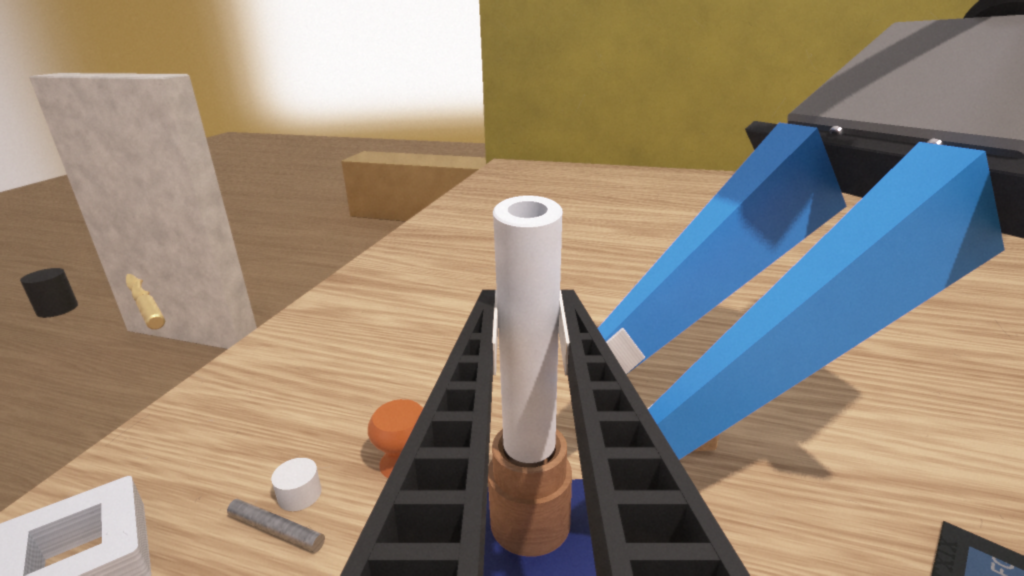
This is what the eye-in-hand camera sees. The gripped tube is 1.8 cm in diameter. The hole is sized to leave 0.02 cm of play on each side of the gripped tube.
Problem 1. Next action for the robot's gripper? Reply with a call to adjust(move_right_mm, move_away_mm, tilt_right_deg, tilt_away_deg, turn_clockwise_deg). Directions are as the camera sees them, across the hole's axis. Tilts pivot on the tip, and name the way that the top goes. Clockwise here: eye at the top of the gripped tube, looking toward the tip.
adjust(0.0, 0.0, 0, 7, 0)
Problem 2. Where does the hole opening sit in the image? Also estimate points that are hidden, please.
x=529, y=444
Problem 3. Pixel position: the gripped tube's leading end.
x=529, y=442
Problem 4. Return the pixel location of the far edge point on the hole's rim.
x=529, y=426
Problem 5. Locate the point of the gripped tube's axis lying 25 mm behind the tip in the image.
x=528, y=388
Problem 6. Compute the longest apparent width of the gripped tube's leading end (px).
52
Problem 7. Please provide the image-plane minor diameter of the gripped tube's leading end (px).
40
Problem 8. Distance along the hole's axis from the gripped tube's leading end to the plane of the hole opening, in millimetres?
1.2 mm
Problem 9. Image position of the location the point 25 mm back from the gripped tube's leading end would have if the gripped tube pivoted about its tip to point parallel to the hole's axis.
x=528, y=383
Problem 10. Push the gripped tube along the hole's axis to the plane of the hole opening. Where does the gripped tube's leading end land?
x=529, y=444
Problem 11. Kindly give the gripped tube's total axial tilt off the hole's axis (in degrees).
7
